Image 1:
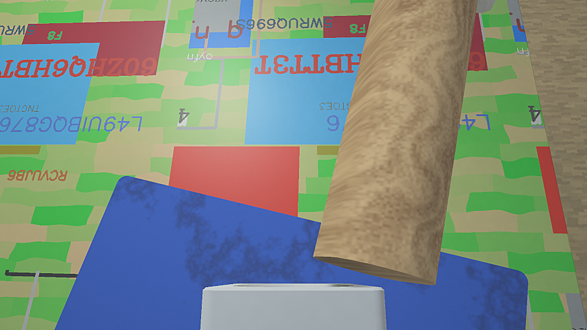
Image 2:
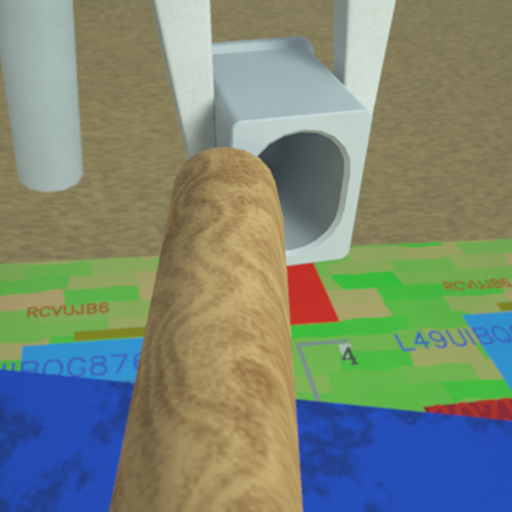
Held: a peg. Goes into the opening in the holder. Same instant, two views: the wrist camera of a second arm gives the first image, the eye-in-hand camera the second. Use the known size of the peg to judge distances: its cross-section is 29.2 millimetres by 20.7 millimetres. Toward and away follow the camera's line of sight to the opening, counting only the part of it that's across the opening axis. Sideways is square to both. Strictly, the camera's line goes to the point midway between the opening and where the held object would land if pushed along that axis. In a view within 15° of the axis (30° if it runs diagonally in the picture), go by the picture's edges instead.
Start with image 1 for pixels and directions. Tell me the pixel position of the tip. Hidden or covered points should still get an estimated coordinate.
(368, 270)
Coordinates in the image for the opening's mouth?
(293, 285)
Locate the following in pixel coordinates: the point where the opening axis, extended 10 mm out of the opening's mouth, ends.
(293, 235)
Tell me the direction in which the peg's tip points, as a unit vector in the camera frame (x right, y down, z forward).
[-0.25, 0.93, -0.28]
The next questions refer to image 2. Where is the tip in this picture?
(229, 210)
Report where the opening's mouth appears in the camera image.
(296, 197)
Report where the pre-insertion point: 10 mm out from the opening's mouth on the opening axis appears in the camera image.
(311, 223)
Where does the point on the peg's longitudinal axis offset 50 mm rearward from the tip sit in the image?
(218, 407)
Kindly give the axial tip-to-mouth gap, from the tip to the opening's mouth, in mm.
2.9 mm
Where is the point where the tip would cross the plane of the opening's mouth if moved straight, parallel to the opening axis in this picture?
(226, 202)
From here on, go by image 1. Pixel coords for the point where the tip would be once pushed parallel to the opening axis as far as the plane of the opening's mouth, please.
(369, 285)
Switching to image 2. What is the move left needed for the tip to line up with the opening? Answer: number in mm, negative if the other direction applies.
-13.5
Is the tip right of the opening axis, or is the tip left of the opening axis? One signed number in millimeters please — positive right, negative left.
-13.5
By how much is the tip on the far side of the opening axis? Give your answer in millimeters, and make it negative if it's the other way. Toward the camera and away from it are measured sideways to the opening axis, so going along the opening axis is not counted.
-7.2
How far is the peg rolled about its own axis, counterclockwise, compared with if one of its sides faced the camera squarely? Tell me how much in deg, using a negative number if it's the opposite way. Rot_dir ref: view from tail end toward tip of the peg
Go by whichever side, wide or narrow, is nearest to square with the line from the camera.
16
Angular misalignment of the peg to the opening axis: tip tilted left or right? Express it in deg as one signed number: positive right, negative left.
14
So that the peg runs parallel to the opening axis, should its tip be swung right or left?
Left
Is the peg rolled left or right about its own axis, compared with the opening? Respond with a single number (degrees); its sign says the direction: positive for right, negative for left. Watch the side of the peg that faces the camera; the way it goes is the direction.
-14
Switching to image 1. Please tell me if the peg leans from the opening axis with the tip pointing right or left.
Left
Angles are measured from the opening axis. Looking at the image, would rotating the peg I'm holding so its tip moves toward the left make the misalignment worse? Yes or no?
Yes
